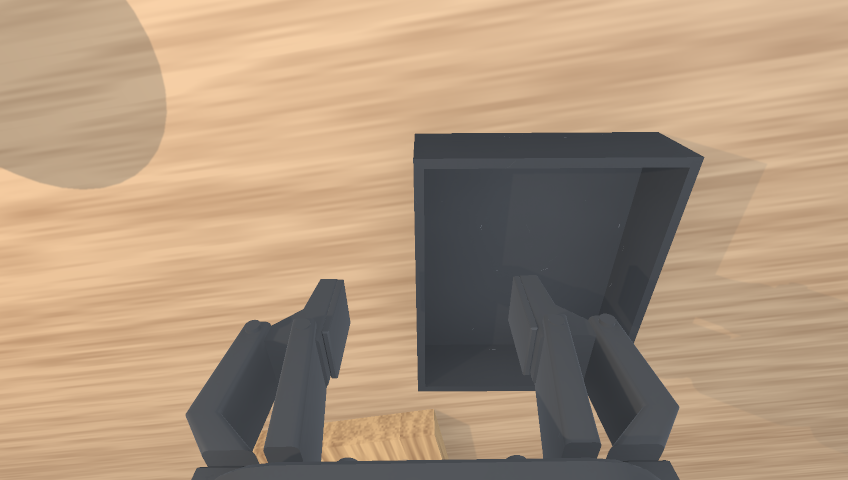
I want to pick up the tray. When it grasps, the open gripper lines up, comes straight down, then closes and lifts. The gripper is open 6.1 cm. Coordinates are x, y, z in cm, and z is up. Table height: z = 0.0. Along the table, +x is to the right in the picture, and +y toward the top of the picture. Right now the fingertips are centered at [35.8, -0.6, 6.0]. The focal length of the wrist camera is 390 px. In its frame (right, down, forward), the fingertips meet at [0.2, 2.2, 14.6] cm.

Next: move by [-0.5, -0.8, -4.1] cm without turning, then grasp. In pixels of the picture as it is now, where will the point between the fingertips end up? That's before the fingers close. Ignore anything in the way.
[418, 257]

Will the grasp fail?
No
